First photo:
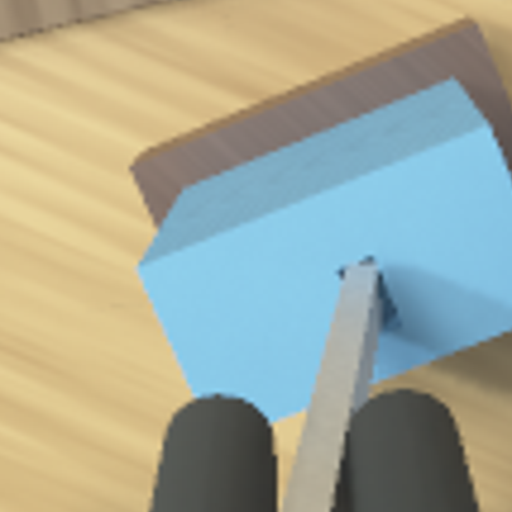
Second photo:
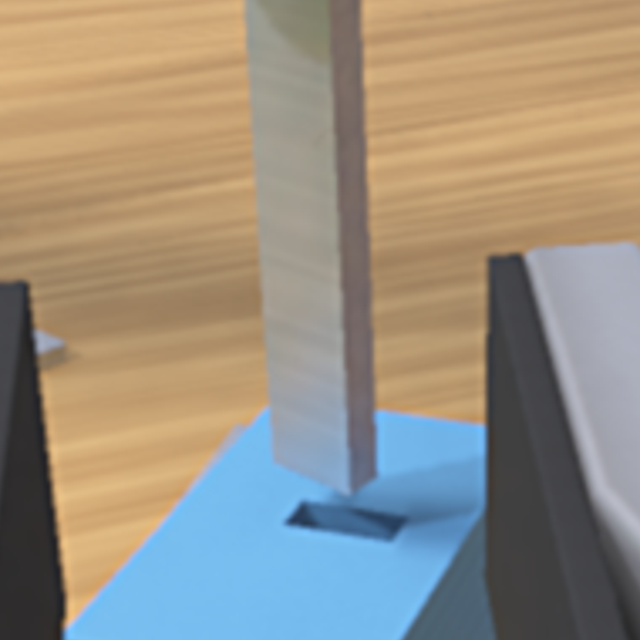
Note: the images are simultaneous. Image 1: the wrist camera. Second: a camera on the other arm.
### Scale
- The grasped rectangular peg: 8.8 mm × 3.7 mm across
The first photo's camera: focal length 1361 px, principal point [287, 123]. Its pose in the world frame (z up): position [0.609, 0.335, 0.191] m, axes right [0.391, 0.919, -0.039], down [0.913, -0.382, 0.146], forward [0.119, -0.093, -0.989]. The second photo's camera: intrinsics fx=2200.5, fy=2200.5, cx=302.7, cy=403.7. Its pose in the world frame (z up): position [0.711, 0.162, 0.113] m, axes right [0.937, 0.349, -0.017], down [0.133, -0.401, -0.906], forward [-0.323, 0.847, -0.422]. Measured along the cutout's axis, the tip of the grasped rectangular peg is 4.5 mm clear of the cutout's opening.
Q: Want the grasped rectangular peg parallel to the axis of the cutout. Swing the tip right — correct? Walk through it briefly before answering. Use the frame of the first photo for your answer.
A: Tip at [364, 295]
50 mm back along its center line: [327, 468]
If it were straight, that would be at [373, 451]
The difference has a component of 47.1 px left
At about 11.51 px/mm, that's 47.1 / 11.51 = 4.1 mm
Its back end leans asin(4.1 / 50) = 5° that way, so its tip points right
Answer: No
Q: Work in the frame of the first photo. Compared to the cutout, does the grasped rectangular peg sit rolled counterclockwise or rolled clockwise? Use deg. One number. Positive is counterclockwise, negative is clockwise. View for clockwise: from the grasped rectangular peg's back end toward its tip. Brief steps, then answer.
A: Across its tip, its midline runs from [348, 295] to [379, 295]
Matched to the cutout, that would run from [350, 300] to [378, 290]
So it's rolled about 21° clockwise
Answer: -21
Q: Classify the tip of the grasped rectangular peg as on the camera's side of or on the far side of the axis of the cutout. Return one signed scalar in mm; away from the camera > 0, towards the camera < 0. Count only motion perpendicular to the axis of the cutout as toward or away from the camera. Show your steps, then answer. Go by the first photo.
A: The first photo: tip at [364, 295], cutout at [370, 298]
The second photo: tip at [325, 471], cutout at [346, 520]
Let g be the gap along the axis, d the offset away from the first photo's camera, and s the offset to the right in the first photo
s ≈ -0.7 mm
In the first photo it looks -0.4 mm out along the axis: 0.27 g + 0.96 d + 0.01 s = -0.4
In the second photo it looks 4.2 mm out along the axis: 0.88 g - 0.29 d + 0.37 s = 4.2
Solving: g = 4.5 mm, d = -1.7 mm
Answer: -1.7
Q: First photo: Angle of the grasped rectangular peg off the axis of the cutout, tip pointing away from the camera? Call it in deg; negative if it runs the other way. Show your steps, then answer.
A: If it were straight, the grasped rectangular peg would be seen about 16° from end-on
It's seen about 18° from end-on
Its back end leans 18 - 16 = 2° away from the camera, so its tip points towards the camera
Answer: -2
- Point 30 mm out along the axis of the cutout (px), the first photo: [376, 376]
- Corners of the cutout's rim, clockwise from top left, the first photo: [336, 270], [373, 256], [403, 326], [367, 340]
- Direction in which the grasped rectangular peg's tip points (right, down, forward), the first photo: [0.12, -0.18, 0.98]
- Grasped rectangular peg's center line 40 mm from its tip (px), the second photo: [303, 27]
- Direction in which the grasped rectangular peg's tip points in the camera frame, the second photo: [0.05, 0.87, 0.49]
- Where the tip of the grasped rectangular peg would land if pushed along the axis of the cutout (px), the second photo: [325, 518]
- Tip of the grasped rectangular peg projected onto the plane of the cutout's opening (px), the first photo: [363, 286]
